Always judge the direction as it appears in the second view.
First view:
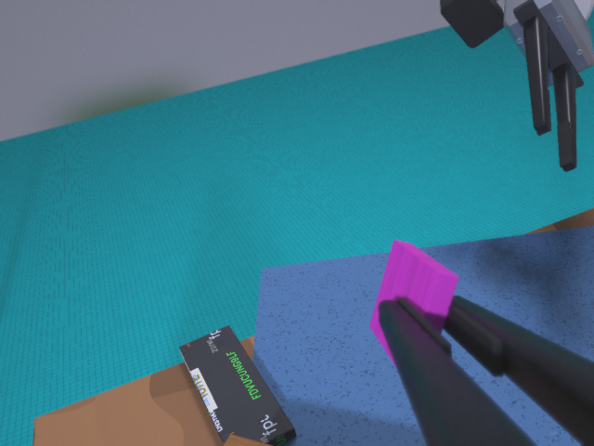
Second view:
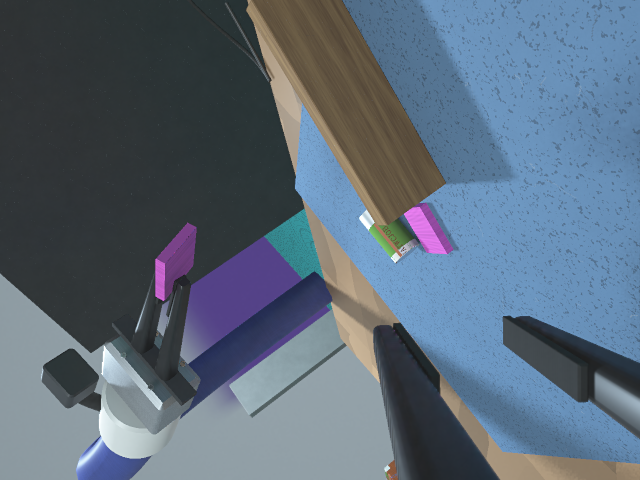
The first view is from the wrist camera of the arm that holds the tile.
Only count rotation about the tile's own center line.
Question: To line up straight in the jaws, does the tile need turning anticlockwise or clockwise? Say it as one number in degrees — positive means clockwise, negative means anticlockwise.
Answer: 17
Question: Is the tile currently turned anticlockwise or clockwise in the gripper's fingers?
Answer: anticlockwise
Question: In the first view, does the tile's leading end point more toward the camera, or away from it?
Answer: away
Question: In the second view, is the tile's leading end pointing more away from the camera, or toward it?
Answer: toward
